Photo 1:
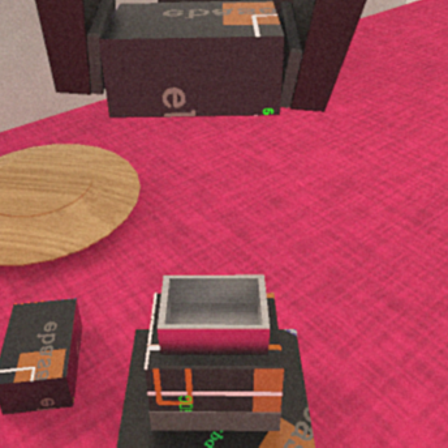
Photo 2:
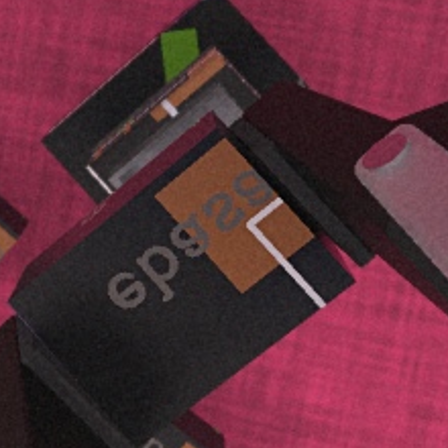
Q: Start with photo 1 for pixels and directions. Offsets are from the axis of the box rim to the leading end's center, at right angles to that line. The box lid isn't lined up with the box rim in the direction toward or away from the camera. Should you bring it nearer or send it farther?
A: Nearer
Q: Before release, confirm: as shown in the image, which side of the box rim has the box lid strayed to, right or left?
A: Left
